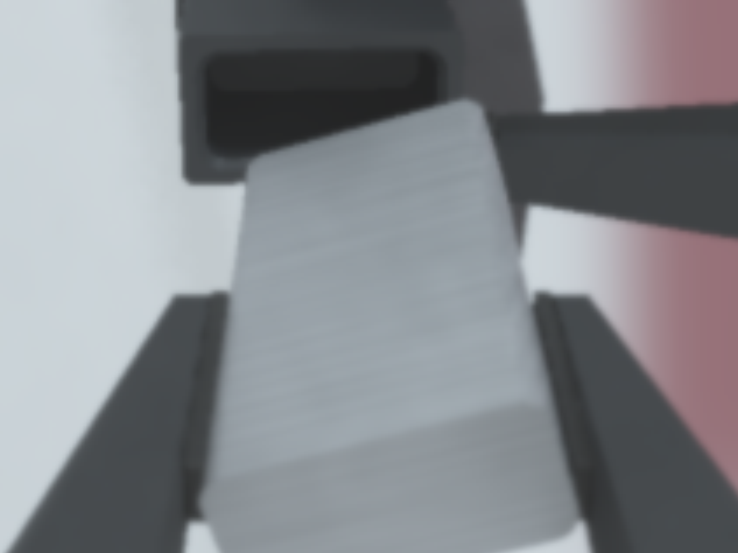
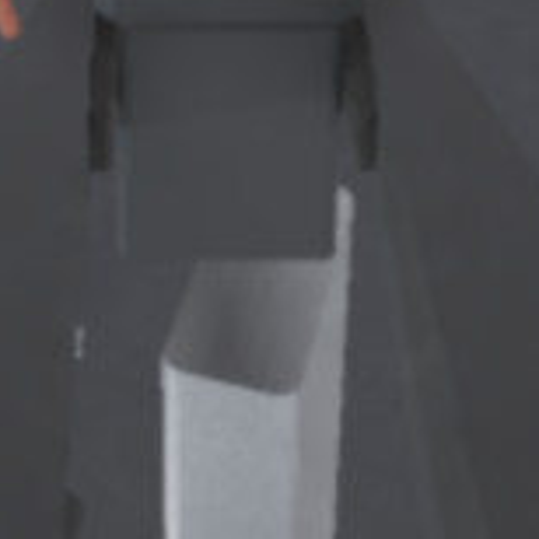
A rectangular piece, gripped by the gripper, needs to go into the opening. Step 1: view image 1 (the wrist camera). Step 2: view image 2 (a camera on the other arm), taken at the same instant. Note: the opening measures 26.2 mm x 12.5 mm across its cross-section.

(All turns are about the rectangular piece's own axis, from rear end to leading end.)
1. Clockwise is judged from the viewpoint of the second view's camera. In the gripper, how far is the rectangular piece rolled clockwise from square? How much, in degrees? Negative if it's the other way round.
17
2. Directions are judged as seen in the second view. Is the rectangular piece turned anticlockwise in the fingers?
No
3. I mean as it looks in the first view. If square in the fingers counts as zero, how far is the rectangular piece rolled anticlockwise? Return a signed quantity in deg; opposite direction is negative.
17
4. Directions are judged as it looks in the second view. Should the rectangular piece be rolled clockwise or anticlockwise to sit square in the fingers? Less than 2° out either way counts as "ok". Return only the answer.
Anticlockwise
